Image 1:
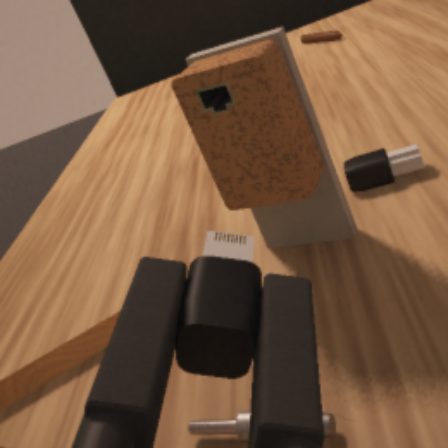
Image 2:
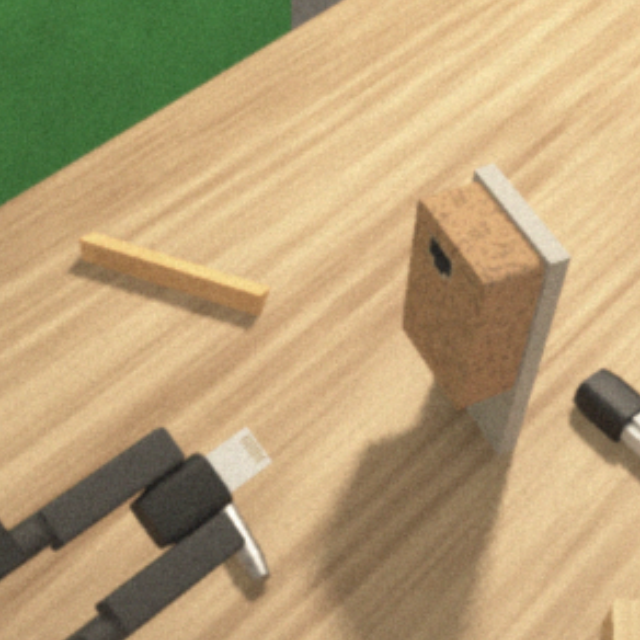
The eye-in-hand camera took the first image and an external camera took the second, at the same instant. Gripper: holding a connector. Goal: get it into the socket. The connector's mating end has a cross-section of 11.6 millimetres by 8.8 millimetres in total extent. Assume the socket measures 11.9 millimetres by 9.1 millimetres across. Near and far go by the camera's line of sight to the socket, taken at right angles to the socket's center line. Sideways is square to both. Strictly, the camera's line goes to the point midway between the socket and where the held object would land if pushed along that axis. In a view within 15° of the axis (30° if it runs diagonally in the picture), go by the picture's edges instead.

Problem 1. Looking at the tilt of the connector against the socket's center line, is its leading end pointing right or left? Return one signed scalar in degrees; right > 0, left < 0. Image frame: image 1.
-11
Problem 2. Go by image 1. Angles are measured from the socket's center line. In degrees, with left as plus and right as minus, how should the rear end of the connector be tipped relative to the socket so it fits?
+11°
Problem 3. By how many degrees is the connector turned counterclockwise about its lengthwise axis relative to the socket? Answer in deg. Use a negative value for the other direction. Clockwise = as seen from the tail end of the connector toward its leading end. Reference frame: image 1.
-29
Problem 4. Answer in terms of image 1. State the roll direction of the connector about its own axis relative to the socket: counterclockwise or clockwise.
Clockwise
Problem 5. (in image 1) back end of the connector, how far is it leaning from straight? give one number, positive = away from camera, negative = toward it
-14°
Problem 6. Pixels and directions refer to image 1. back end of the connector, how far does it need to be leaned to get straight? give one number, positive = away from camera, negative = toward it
+14°
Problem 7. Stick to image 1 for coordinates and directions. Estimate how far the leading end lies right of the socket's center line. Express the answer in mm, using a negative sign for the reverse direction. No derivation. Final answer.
30
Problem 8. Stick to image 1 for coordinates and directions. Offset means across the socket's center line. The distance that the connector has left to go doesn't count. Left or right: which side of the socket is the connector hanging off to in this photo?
right
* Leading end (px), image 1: (229, 244)
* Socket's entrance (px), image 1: (215, 97)
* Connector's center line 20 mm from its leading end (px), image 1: (222, 297)
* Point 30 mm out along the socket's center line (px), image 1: (180, 134)
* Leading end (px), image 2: (255, 446)
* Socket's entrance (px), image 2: (440, 257)
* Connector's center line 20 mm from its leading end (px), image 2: (197, 489)
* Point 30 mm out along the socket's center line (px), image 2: (347, 288)
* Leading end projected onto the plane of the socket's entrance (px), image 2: (482, 361)
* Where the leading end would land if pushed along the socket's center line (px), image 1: (300, 120)
